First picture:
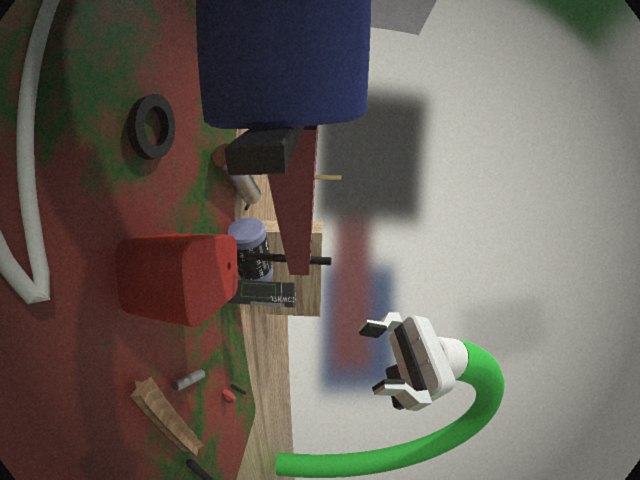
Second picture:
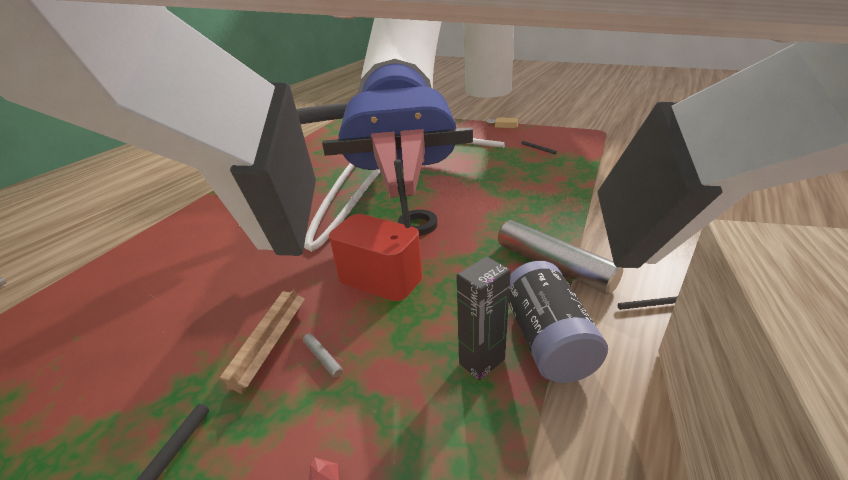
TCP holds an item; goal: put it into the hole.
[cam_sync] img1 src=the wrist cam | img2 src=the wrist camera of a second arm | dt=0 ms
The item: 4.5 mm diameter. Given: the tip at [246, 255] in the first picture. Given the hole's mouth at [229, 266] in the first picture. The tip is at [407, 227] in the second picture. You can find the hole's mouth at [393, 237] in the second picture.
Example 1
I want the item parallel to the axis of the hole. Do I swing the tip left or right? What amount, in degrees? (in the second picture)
Left, 3°
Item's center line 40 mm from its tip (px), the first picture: [315, 260]
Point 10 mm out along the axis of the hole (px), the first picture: [246, 267]
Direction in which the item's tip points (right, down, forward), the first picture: [-1.00, -0.06, 0.05]
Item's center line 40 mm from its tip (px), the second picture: [399, 173]
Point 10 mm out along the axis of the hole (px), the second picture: [392, 224]
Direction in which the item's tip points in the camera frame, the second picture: [0.11, 0.82, 0.56]
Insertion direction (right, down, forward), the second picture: [0.06, 0.83, 0.56]
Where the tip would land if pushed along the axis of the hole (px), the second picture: [408, 236]
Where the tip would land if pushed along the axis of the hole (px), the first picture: [234, 255]
